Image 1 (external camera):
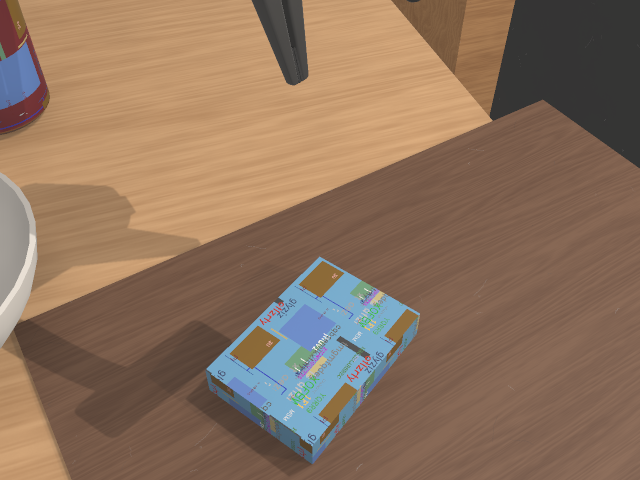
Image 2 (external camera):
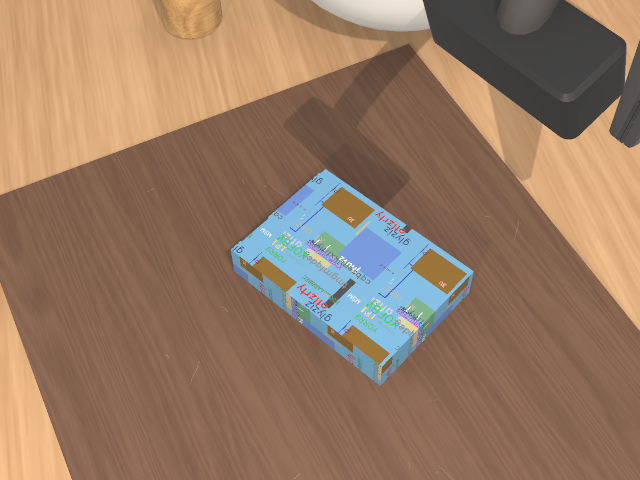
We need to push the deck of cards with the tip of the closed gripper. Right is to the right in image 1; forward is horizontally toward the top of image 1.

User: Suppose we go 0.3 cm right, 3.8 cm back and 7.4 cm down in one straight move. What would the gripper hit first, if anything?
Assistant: Nothing
